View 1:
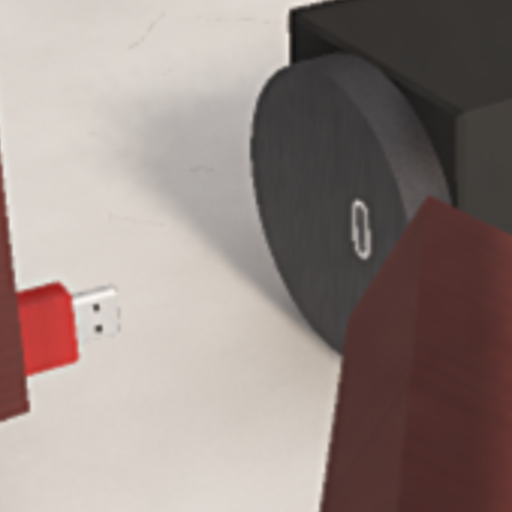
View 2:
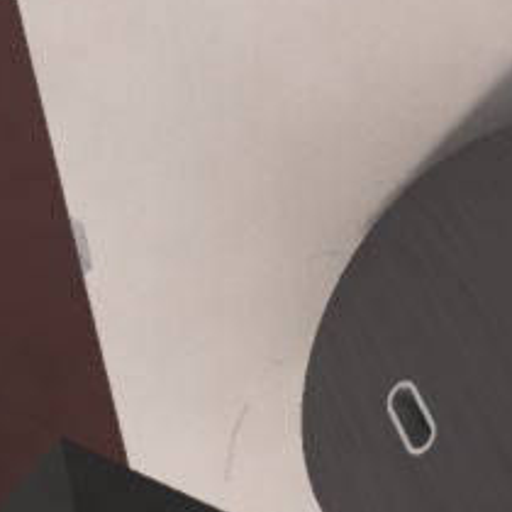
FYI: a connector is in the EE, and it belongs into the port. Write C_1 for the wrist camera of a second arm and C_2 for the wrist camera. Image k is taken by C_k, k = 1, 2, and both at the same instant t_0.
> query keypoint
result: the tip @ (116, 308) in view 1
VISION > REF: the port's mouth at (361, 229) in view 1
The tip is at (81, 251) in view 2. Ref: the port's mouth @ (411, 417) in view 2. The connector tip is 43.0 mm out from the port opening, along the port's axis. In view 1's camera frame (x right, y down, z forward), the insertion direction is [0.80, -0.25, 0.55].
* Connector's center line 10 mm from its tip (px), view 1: (50, 326)
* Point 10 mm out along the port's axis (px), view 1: (307, 246)
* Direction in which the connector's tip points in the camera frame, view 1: [0.85, -0.22, 0.48]
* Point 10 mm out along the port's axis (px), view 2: (338, 380)
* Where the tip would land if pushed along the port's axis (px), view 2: (411, 416)
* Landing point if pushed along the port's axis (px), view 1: (361, 229)

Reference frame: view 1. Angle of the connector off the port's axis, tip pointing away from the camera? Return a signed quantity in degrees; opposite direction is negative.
-5

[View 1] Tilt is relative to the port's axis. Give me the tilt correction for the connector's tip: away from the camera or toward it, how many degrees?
Away from the camera, 5°

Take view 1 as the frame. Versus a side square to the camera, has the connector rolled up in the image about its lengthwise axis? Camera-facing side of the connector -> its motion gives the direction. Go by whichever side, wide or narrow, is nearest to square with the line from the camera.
No

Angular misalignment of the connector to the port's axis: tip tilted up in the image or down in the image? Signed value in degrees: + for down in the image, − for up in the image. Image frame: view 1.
2
